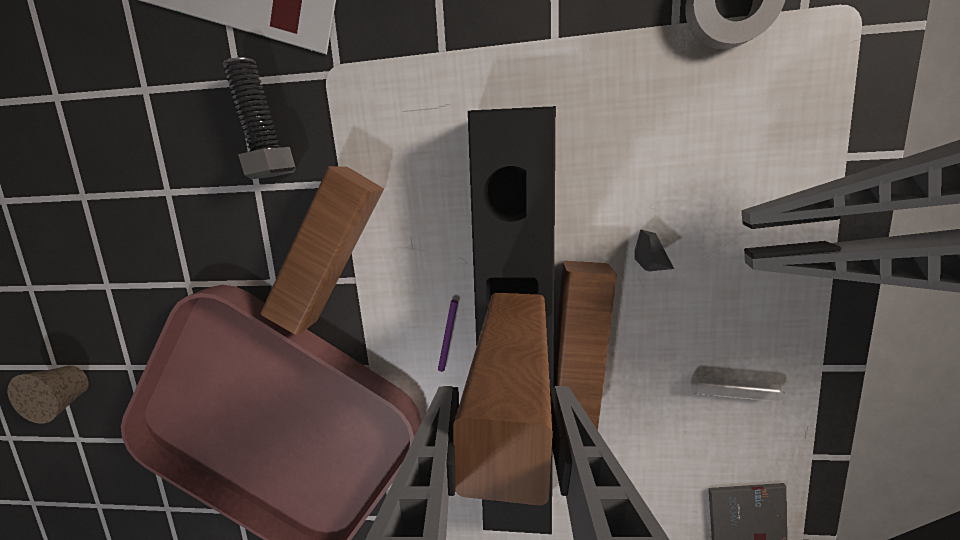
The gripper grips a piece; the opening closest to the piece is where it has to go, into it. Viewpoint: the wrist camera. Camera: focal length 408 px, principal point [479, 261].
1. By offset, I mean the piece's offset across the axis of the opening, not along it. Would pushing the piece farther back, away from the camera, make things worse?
Yes

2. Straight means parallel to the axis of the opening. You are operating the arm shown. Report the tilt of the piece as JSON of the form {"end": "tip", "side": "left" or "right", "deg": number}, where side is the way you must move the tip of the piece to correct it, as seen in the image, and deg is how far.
{"end": "tip", "side": "left", "deg": 2}

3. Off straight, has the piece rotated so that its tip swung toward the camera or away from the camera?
Toward the camera

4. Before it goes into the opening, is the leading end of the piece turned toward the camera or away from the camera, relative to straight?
toward

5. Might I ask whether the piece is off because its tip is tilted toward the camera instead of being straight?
Yes

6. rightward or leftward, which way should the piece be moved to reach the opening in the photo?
leftward

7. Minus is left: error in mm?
2.8 mm

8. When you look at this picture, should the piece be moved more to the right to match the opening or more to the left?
left

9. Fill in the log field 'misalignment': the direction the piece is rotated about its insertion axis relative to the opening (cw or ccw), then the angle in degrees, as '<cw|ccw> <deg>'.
cw 2

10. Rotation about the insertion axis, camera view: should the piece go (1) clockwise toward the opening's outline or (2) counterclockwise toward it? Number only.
2
